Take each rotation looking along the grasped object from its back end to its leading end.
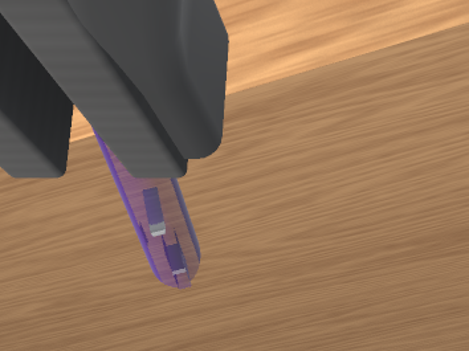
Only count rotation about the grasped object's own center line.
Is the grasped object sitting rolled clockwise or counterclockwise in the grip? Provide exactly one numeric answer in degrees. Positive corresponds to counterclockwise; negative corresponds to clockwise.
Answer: 18

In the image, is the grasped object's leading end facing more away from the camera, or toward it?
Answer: away
